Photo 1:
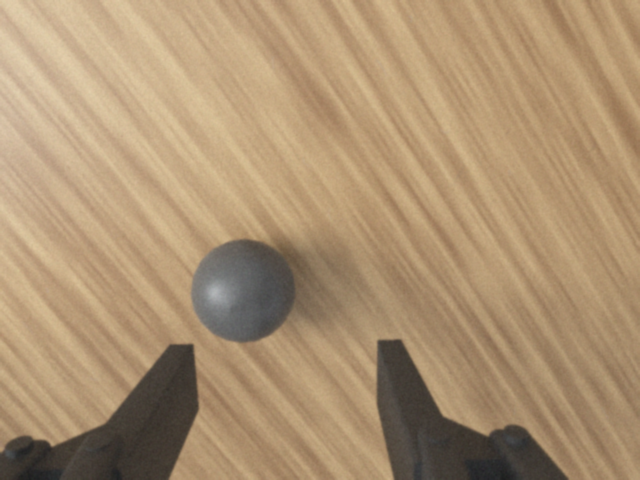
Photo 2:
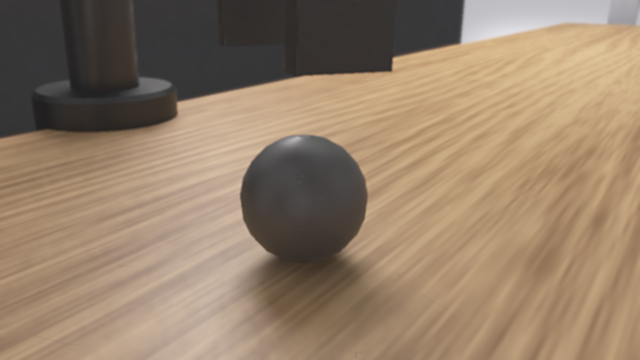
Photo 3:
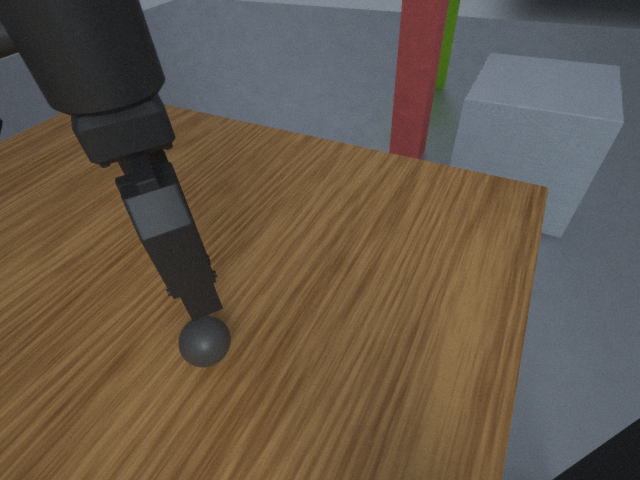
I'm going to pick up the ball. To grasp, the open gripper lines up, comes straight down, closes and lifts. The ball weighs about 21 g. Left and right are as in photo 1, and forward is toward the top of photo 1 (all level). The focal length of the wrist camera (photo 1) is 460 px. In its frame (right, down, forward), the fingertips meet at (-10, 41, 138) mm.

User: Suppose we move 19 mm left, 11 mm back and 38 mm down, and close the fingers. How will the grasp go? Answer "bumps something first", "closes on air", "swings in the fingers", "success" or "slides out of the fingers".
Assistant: slides out of the fingers

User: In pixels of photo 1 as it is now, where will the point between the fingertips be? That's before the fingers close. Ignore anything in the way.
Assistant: (244, 351)

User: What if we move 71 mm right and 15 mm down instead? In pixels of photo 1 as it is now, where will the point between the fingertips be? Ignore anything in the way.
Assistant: (503, 351)

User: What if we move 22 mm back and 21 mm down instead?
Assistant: (291, 401)

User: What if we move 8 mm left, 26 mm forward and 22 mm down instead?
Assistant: (266, 272)

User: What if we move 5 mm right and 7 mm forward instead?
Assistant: (303, 352)

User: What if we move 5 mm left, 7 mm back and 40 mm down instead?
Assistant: (280, 338)

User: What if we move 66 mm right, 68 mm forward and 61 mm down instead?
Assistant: (459, 142)
